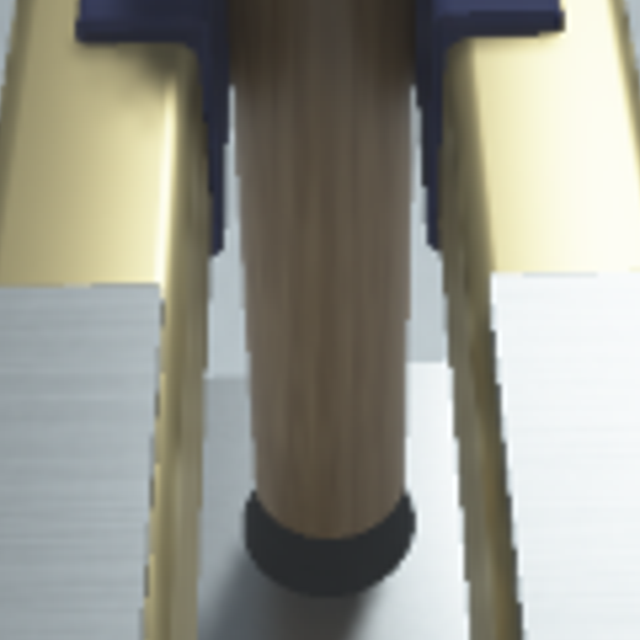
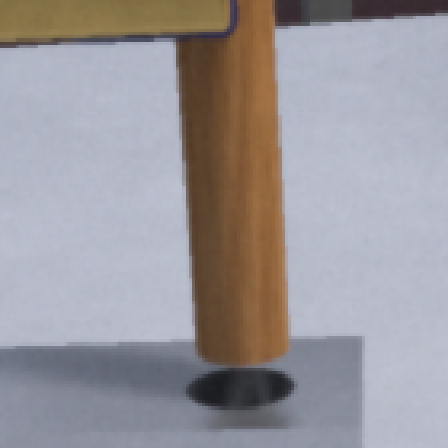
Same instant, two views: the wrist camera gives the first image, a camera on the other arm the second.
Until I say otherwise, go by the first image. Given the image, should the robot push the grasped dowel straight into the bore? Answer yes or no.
Yes. It's lined up and straight, so push it straight in.
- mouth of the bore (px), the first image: (329, 521)
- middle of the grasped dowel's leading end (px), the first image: (330, 473)
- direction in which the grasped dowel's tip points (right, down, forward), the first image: [-0.02, 0.75, 0.66]
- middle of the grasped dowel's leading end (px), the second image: (243, 348)
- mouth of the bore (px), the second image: (240, 387)
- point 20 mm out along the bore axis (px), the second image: (232, 249)
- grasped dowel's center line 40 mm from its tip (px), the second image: (226, 57)
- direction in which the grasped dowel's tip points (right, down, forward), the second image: [0.08, 0.92, 0.38]
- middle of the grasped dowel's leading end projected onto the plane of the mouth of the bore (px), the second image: (245, 388)
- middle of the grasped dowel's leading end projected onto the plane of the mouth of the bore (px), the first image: (330, 514)
